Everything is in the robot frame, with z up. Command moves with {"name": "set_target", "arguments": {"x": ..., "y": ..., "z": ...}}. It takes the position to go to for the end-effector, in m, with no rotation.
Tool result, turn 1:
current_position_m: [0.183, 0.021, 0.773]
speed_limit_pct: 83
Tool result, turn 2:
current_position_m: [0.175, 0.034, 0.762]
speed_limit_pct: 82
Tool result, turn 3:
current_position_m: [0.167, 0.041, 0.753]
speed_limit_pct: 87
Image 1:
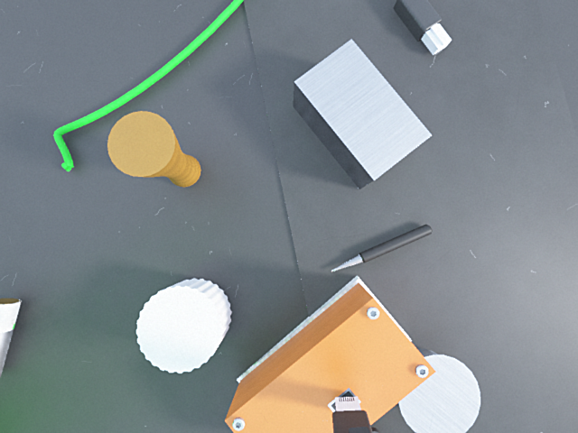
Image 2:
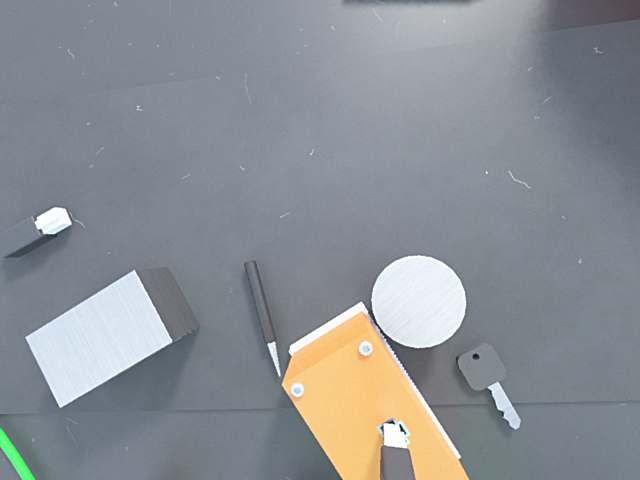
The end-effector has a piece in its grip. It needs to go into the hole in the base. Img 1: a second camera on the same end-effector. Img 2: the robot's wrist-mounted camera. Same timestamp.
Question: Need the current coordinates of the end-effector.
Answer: [0.167, 0.041, 0.753]
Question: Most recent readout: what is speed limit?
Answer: 87%
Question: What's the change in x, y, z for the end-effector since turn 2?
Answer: [-0.008, 0.007, -0.009]
